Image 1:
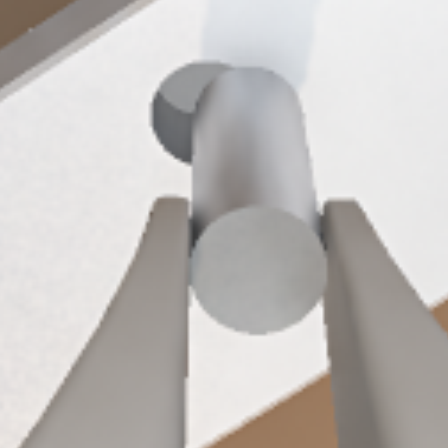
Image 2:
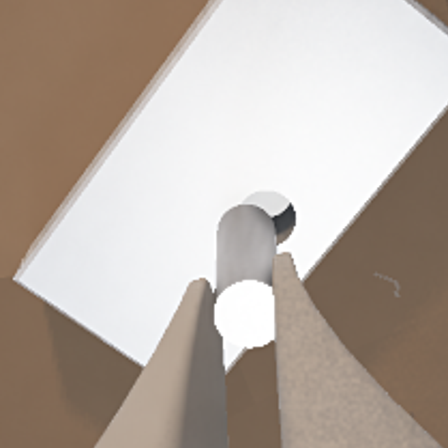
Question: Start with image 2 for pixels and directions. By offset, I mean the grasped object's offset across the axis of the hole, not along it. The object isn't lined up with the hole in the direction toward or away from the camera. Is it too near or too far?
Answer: Too far
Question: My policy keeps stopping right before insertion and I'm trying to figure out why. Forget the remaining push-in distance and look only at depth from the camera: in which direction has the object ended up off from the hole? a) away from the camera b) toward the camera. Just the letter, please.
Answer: a
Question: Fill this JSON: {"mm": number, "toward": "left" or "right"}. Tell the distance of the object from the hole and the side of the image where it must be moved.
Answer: {"mm": 4, "toward": "right"}
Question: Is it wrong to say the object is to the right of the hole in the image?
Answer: Yes
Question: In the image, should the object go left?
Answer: No
